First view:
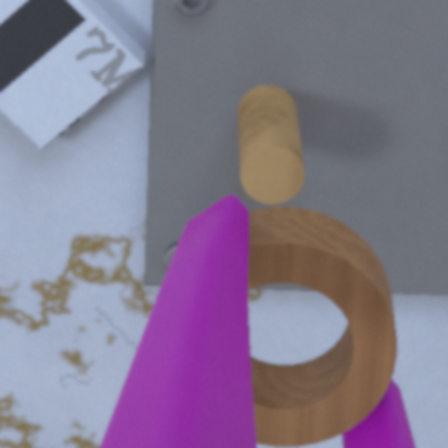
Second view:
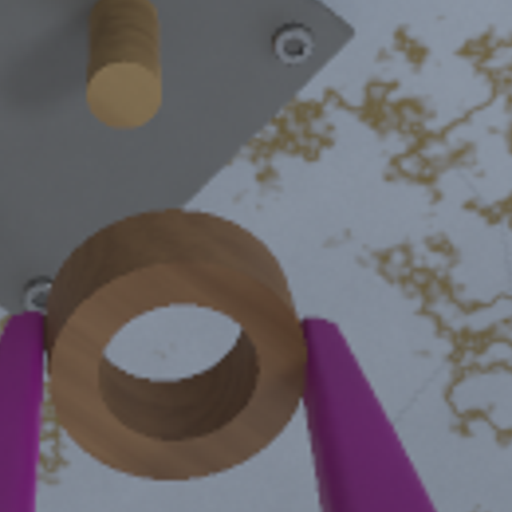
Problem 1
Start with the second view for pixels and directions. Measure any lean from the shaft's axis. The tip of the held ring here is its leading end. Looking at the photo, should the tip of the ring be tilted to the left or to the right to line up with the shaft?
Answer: To the right.
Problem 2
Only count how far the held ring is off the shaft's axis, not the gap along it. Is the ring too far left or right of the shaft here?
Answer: right
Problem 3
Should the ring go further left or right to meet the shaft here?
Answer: left
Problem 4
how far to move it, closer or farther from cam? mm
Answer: closer, 2.8 mm
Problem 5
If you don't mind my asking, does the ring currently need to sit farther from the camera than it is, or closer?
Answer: closer
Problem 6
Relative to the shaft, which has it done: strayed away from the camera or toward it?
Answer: away
